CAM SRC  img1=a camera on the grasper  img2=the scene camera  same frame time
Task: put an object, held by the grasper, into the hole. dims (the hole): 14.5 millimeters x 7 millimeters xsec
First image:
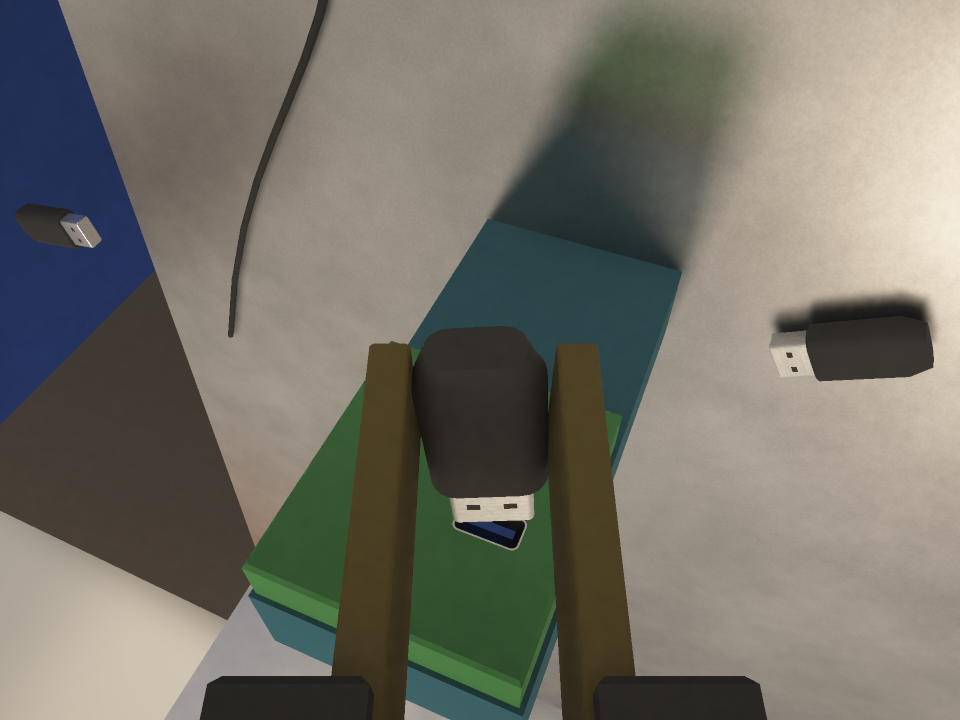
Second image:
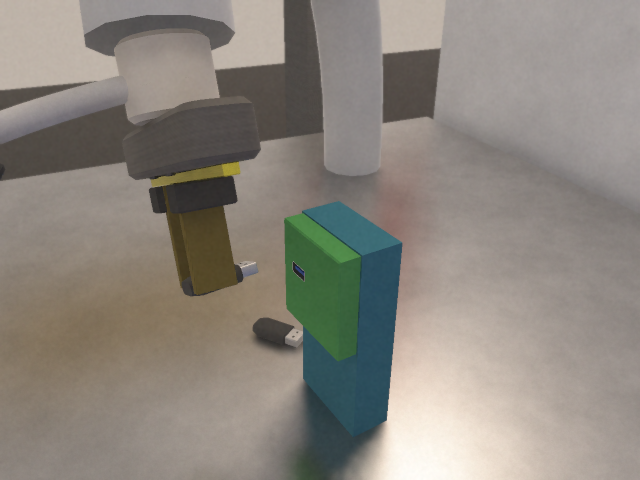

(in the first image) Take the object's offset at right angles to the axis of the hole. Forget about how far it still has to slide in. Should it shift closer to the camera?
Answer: No

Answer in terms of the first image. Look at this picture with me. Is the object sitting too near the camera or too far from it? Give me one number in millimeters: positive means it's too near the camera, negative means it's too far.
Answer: +11.2 mm

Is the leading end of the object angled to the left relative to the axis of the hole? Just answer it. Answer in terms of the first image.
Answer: no

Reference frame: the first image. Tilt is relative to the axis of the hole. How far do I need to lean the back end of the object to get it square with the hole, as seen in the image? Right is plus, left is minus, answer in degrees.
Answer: 4°

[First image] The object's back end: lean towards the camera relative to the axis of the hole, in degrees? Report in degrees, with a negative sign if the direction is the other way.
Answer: -1

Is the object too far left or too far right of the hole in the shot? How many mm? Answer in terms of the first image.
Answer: Right, 0.7 mm

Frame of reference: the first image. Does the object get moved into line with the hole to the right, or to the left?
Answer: left

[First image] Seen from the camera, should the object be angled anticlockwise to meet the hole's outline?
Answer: No
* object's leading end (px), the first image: (493, 504)
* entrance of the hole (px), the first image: (489, 524)
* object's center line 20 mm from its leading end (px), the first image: (486, 439)
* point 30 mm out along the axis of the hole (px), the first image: (490, 448)
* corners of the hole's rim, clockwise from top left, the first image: (465, 499), (526, 522), (515, 550), (452, 526)
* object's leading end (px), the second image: (252, 266)
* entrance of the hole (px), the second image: (298, 271)
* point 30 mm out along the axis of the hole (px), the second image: (254, 285)
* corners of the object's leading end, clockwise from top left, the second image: (245, 260), (256, 261), (259, 273), (248, 271)
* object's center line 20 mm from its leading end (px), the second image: (221, 277)
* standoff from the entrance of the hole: 29.0 mm
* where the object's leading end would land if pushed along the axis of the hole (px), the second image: (294, 253)
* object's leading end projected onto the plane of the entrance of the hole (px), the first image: (492, 573)
